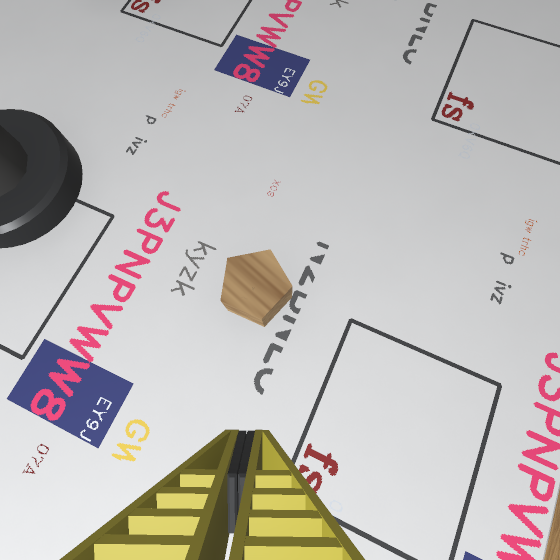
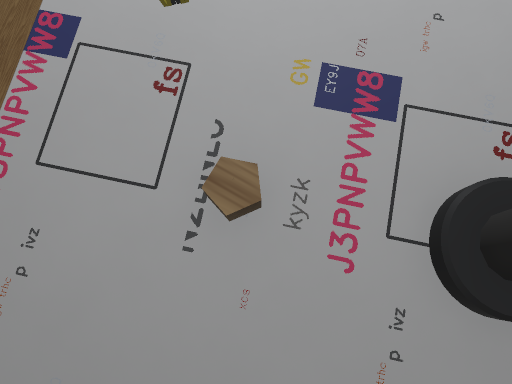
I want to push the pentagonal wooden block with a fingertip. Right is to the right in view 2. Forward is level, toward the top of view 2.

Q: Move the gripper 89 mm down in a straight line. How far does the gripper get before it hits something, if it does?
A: All the way
